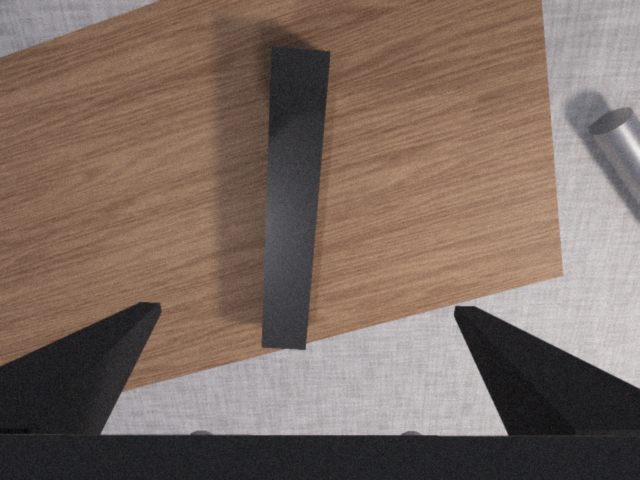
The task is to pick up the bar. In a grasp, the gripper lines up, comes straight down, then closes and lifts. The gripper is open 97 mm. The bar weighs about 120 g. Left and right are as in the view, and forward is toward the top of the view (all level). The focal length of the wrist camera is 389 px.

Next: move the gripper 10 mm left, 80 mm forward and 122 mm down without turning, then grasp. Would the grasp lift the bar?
Yes.

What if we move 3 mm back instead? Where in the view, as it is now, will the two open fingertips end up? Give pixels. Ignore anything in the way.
(162, 315) and (453, 318)

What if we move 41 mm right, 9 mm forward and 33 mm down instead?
(291, 242) and (530, 246)

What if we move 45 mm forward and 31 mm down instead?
(173, 152) and (440, 157)

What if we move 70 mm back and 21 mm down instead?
(201, 419) and (419, 420)

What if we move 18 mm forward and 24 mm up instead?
(115, 294) and (494, 299)

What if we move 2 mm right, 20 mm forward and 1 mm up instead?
(157, 251) and (471, 255)

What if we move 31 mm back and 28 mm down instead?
(195, 335) and (422, 337)

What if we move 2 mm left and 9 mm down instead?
(166, 292) and (440, 296)
